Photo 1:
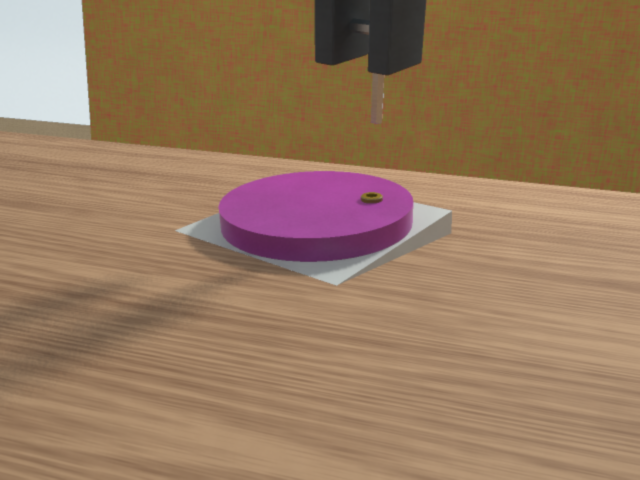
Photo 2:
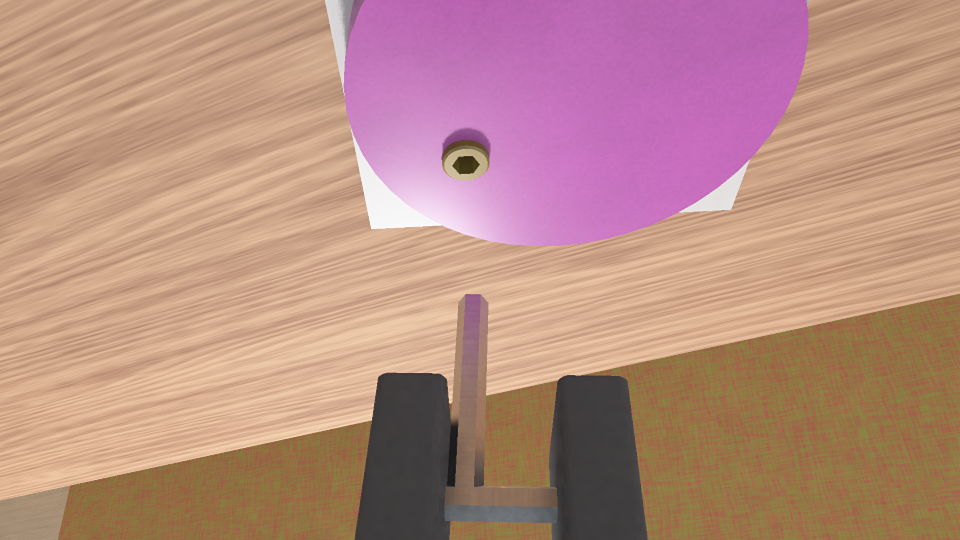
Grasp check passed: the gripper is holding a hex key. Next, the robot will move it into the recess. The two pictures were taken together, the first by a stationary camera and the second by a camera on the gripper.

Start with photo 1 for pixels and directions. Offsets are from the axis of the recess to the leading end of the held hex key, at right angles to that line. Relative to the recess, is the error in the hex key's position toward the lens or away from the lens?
Away from the lens
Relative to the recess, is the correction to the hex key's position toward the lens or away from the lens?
Toward the lens
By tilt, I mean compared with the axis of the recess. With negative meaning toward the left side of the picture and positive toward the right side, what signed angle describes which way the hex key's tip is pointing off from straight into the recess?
-2°
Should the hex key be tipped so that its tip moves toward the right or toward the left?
Its tip should move toward the right.
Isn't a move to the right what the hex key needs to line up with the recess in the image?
No
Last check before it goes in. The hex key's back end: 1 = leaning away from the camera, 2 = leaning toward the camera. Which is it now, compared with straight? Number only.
2
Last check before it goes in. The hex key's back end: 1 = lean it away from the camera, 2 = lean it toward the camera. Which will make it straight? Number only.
1
